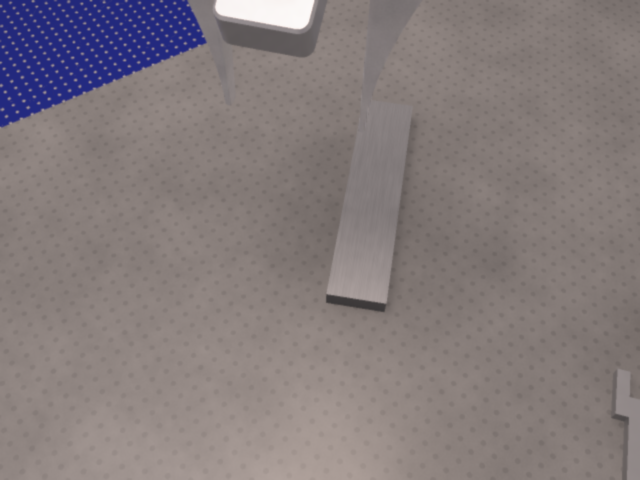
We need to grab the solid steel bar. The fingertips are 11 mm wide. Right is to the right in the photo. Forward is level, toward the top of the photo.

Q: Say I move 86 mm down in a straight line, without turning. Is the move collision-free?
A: No.
